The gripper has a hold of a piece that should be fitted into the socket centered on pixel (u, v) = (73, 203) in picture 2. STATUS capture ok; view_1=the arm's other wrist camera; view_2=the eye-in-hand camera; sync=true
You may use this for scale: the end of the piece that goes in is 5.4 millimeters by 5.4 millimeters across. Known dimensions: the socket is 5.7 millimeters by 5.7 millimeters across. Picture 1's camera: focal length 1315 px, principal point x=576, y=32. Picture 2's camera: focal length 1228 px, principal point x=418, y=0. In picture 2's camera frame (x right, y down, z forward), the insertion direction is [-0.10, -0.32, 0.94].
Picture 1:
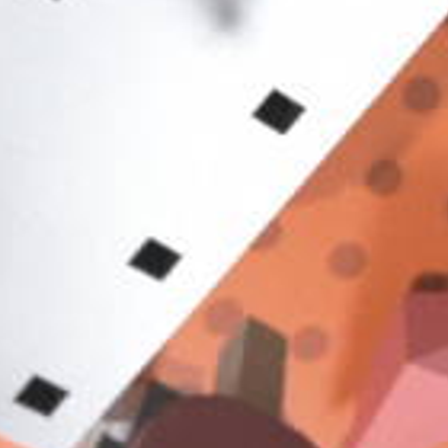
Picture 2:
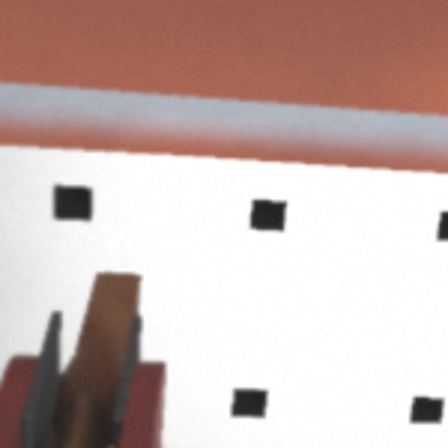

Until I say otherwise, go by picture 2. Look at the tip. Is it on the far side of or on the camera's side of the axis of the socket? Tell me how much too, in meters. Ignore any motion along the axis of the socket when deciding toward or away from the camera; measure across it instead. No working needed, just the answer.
Camera's side, 0.008 m
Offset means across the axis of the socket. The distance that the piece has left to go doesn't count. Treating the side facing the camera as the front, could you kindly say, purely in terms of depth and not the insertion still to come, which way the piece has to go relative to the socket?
Toward the back
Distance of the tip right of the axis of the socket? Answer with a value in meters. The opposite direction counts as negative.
0.009
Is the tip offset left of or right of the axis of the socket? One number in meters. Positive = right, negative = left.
0.009
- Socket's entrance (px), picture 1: x=278, y=112
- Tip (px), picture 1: x=254, y=331
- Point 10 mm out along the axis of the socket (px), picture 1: x=274, y=152
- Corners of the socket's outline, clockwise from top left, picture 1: x=273, y=84, x=311, y=107, x=284, y=139, x=246, y=116
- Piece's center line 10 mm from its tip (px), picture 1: x=247, y=392
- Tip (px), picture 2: x=120, y=283
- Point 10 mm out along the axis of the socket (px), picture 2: x=61, y=238
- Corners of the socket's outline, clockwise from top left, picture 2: x=53, y=183, x=94, y=186, x=93, y=222, x=51, y=219
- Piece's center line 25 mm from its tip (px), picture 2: x=88, y=419
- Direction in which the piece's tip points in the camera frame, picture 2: [-0.10, -0.32, 0.94]
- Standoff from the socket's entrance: 0.030 m
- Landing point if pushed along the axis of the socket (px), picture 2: x=146, y=171
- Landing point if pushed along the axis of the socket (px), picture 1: x=270, y=189
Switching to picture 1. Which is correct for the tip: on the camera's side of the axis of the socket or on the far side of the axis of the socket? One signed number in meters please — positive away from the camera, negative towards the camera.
0.012
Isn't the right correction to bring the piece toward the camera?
Yes
